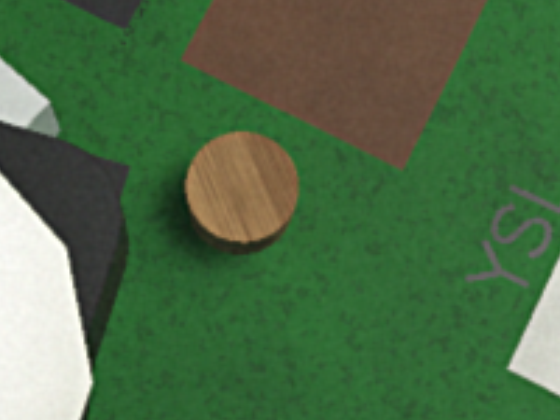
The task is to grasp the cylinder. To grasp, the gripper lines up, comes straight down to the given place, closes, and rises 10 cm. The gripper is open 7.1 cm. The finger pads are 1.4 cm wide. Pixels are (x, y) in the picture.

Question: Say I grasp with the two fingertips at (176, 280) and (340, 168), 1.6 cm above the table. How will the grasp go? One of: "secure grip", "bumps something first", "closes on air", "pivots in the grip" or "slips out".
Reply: secure grip
